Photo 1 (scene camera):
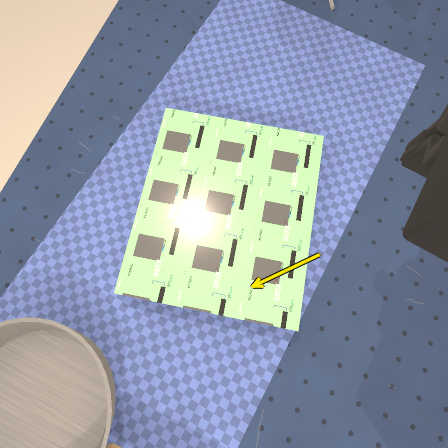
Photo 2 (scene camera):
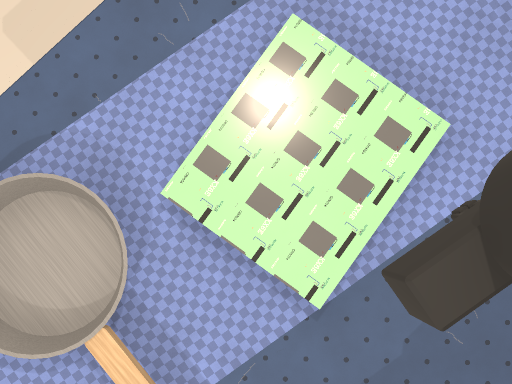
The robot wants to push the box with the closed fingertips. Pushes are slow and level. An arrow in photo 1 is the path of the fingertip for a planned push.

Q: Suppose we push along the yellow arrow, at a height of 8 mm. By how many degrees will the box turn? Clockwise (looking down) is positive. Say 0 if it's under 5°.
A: 24
